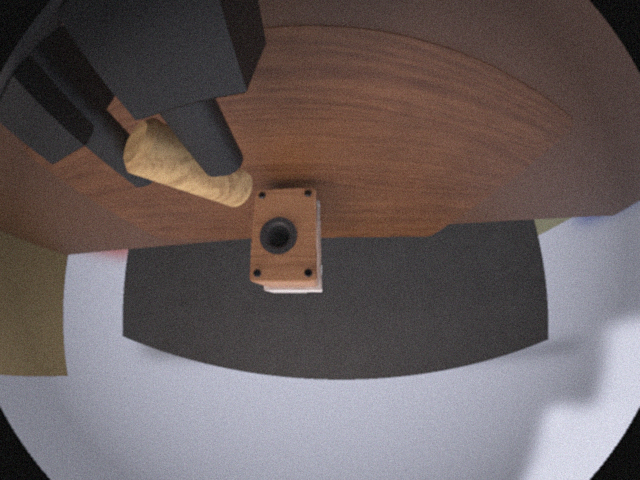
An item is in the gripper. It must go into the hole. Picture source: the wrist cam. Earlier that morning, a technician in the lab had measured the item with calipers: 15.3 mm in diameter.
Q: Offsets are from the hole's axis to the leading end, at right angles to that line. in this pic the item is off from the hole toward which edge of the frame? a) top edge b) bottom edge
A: b

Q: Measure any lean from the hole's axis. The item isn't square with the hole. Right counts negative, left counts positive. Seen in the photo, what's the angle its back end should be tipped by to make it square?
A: -14°

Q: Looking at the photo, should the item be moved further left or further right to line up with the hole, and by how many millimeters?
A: Further right, 4 mm

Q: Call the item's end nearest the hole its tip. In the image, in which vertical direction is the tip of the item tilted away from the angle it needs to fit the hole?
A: Up

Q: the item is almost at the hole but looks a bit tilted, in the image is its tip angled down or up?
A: its tip is angled up.

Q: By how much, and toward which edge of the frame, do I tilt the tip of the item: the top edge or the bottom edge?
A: 12° toward the bottom edge
